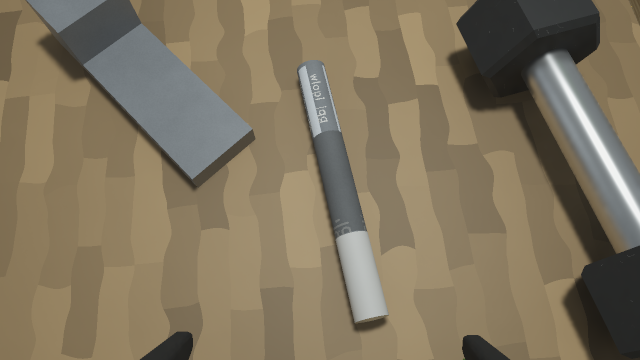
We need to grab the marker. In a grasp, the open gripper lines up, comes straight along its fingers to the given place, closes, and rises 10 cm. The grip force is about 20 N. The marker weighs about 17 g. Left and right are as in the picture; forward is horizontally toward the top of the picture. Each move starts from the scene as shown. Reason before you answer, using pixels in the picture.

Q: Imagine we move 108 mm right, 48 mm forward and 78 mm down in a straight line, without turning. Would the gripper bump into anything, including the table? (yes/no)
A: Path of the gripper's tip: (327, 342) to (556, 244)
Height above the table: 94 mm to 16 mm
After 97 mm, a finger hits the dumbbell at (613, 272).
Answer: yes

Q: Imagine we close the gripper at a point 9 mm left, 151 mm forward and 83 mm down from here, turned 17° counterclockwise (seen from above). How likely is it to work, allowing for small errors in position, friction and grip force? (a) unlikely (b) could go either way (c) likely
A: Open fingertips: (242, 84) and (374, 50)
Their height above the table: 11 mm
Way in: clear.
The fingers overlap it by 8 mm from their tips.
Width at the pads: 15 mm
Once gripped, the pads press on it about 15° from head-on.
Weight: about 17 g
Center of mass: (338, 181)
The pads can hold that.
Answer: c

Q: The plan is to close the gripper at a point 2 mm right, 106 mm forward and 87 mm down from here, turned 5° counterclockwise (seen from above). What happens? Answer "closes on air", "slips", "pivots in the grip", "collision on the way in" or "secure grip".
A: Open fingertips: (258, 149) and (402, 137)
Their height above the table: 7 mm
Way in: clear.
The fingers overlap it by 13 mm from their tips.
Width at the pads: 16 mm
Once gripped, the pads press on it about 5° from head-on.
Weight: about 17 g
Center of mass: (338, 181)
The pads can hold that.
Answer: secure grip

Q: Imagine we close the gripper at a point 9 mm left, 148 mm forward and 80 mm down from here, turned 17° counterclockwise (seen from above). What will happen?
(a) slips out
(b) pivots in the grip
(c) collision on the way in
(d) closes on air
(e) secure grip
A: Open fingertips: (241, 85) and (376, 51)
Their height above the table: 14 mm
Way in: clear.
The fingers overlap it by 4 mm from their tips.
They meet a corner or a slope.
That's too steep for friction to hold.
Answer: a

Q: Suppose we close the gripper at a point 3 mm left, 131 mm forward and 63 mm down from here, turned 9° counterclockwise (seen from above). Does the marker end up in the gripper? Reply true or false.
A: Open fingertips: (243, 86) and (394, 66)
Their height above the table: 32 mm
Way in: clear.
Between the pads: nothing. They close 17 mm short of it.
Answer: false
